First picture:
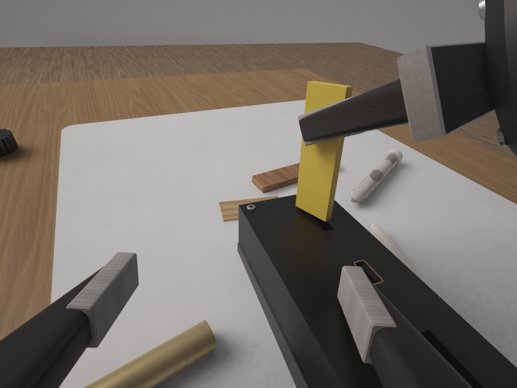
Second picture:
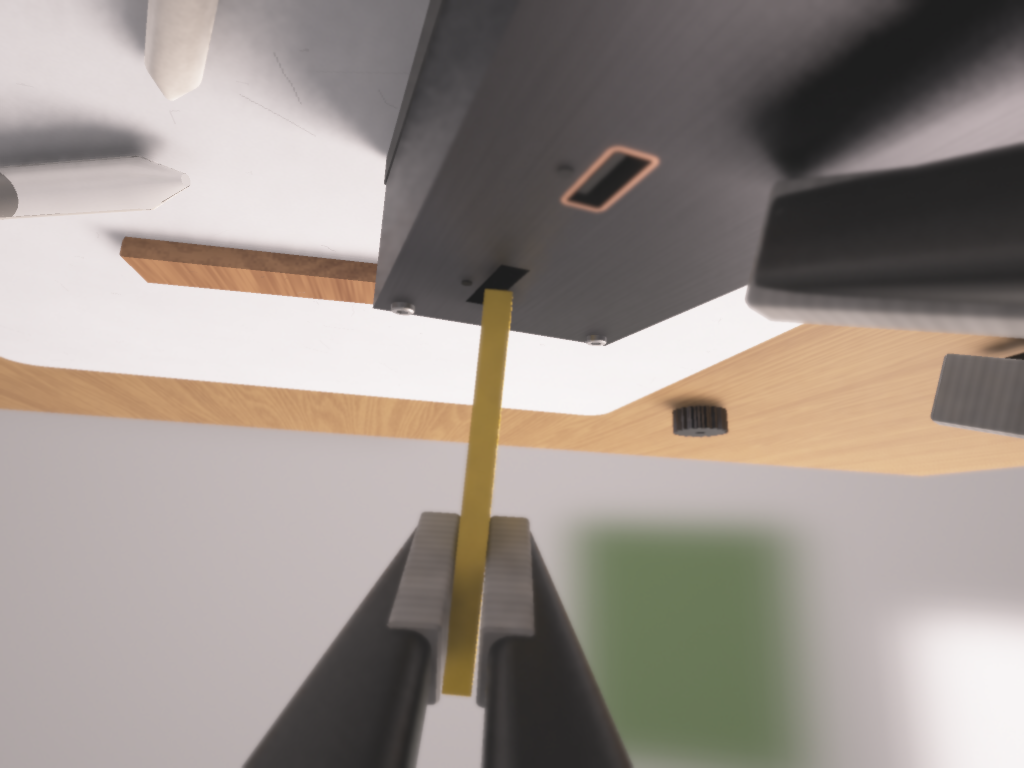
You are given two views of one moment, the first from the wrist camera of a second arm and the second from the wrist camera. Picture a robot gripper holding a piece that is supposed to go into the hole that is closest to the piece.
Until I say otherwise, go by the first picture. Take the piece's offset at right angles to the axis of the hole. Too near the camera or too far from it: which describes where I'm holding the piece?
Too far from it.
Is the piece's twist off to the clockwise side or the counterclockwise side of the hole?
counterclockwise
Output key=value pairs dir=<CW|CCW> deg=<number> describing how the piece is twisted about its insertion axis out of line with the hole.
dir=CCW deg=19
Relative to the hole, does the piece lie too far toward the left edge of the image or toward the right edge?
It lies too far toward the left edge.
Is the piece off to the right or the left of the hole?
It's off to the left.
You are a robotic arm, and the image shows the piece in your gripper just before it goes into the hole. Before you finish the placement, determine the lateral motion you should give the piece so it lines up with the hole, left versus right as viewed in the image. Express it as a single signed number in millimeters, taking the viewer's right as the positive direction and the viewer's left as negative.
+3.8 mm
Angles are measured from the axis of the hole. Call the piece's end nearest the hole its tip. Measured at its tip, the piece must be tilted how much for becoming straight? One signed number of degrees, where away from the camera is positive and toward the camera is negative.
+4°
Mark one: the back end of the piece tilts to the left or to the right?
left
